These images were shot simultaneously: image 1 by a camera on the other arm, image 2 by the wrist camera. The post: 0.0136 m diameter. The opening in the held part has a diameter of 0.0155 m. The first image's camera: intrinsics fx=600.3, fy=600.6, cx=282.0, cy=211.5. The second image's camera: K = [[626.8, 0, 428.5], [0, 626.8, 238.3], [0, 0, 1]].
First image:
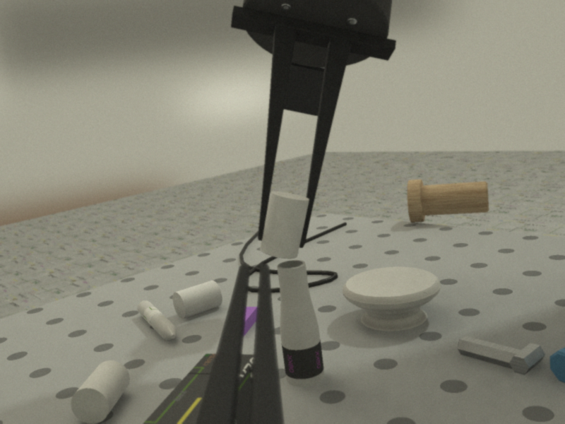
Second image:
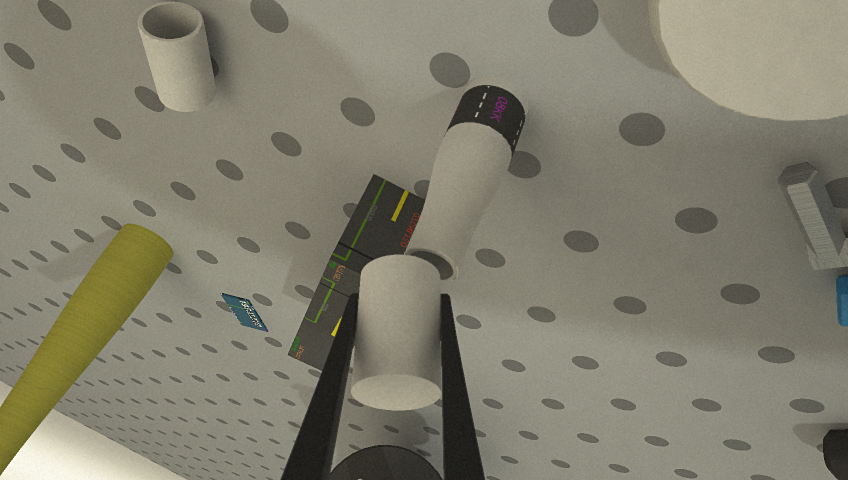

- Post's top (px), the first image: [291, 264]
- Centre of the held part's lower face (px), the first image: [278, 253]
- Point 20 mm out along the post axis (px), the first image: [286, 223]
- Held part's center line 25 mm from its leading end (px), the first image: [288, 201]
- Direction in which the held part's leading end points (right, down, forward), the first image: [-0.19, 0.97, 0.16]
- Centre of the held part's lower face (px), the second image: [400, 276]
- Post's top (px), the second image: [430, 265]
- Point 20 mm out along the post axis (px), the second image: [400, 339]
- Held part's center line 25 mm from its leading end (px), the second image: [396, 379]
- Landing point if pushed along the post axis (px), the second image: [409, 256]
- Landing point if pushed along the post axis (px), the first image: [280, 264]

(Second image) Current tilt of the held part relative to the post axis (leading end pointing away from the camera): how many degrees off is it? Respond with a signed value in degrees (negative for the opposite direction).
5.3

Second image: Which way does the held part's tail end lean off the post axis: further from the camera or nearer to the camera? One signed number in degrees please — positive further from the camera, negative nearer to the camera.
-5.3

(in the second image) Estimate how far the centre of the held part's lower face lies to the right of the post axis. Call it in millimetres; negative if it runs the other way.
-5.4

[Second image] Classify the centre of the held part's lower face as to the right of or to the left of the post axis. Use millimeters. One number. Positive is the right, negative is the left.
-5.4

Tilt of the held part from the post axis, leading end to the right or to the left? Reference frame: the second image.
Left

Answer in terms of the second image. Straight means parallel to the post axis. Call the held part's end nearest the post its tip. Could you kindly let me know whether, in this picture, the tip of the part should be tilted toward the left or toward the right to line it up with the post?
The tip should be tilted toward the right.

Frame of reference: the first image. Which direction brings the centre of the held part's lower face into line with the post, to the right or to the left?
Right

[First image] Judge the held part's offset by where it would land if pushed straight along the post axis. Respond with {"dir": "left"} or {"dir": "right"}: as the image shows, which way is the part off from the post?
{"dir": "left"}
